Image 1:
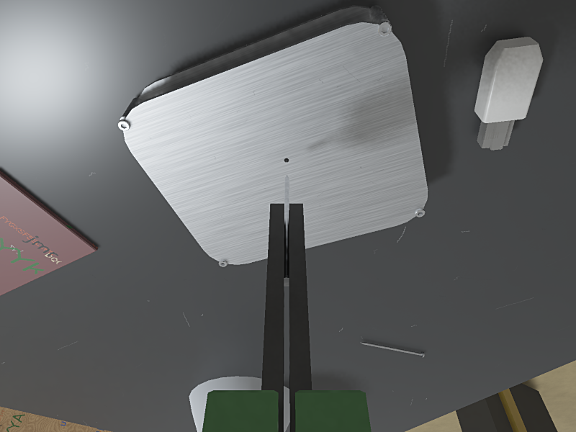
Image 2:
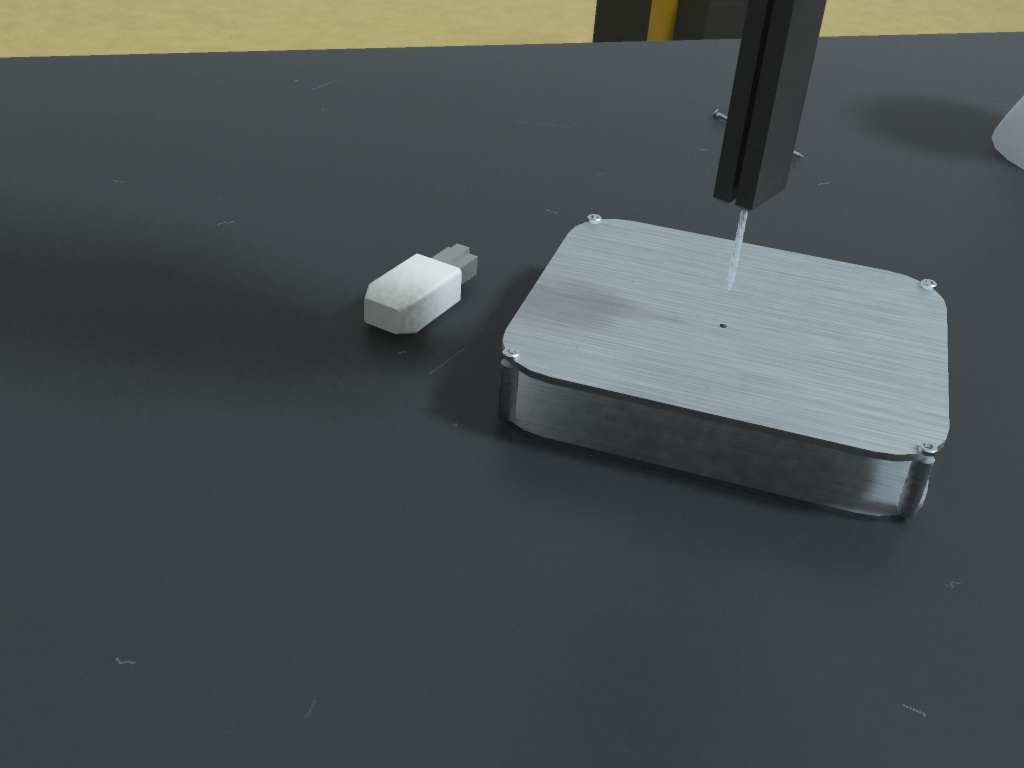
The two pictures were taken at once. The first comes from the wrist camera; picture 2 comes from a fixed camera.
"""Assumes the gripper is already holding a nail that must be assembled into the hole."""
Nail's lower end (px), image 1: [286, 175]
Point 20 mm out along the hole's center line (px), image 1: [286, 188]
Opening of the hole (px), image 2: [723, 325]
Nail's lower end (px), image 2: [728, 290]
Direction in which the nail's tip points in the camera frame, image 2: [-0.06, 0.82, 0.56]
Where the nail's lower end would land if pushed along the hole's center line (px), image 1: [286, 159]
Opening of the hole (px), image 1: [286, 160]
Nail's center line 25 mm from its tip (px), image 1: [286, 214]
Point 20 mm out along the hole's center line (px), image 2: [735, 263]
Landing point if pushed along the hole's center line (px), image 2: [721, 326]
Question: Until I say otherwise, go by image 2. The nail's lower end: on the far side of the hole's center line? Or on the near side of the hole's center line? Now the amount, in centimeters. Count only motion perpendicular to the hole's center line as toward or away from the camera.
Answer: 0.05 cm to the near side
